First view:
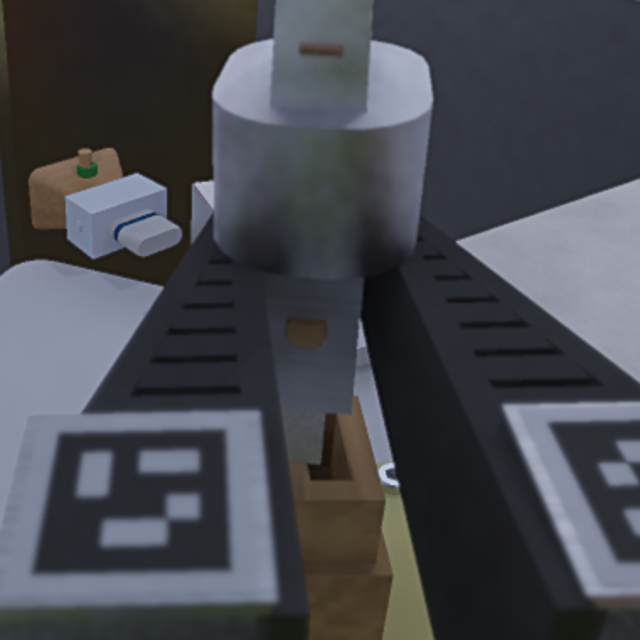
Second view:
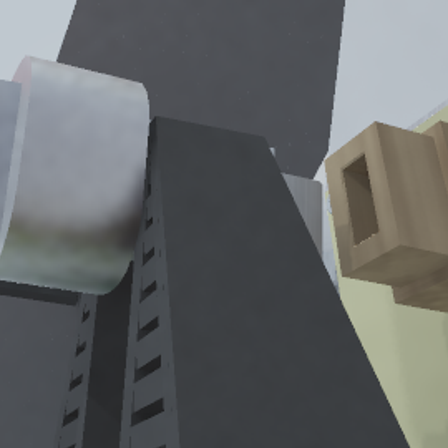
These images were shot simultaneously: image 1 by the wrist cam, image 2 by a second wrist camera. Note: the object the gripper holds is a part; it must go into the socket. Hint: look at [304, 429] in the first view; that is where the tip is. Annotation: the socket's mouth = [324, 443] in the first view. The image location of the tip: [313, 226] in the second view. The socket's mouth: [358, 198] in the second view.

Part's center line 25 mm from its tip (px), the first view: [313, 267]
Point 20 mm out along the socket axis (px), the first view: [337, 326]
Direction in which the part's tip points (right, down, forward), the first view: [0.01, 0.89, 0.46]
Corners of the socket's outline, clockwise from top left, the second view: [341, 169], [363, 153], [377, 230], [353, 245]
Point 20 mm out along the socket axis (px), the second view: [247, 173]
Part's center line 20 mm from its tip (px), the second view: [196, 203]
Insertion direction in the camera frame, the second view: [0.92, 0.20, 0.33]
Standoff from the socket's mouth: 6.4 mm
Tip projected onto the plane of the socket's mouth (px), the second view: [347, 233]
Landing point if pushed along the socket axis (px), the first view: [300, 465]
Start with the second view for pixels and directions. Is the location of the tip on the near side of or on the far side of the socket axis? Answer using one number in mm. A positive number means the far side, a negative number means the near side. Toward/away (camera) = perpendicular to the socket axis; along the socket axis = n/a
0.9
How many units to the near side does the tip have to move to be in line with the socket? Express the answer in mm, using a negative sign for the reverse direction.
0.9
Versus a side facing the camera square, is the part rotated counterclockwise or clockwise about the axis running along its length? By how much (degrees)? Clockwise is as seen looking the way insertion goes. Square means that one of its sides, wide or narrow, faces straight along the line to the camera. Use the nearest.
19 deg counterclockwise
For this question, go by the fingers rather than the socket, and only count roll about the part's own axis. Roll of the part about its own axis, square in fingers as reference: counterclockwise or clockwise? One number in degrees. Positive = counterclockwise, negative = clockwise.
-11
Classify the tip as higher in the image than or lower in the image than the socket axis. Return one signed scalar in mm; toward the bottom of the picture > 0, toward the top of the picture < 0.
5.7
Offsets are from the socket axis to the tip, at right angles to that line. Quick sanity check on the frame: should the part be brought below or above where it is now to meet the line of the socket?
Above
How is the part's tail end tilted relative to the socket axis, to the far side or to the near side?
Far side
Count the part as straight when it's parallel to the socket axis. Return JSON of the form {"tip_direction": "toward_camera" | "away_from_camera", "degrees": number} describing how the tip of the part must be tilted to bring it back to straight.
{"tip_direction": "away_from_camera", "degrees": 2}
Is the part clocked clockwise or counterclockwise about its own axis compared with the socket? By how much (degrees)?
11 deg clockwise
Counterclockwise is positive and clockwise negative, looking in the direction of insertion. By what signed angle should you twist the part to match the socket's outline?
+11°
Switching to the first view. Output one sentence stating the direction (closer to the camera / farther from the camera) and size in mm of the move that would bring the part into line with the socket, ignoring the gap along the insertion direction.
Move it 5.0 mm farther from the camera.
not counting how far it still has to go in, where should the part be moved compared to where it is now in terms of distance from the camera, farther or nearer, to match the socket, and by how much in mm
farther, 5.0 mm
